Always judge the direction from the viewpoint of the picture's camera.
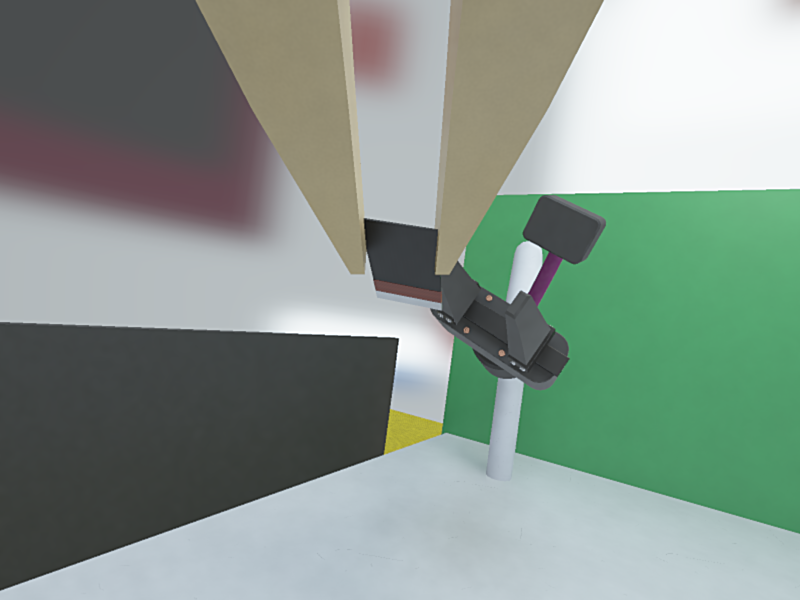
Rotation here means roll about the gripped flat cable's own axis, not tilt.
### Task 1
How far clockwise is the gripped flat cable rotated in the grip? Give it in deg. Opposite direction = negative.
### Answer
18

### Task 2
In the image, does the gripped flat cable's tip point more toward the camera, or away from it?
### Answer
away
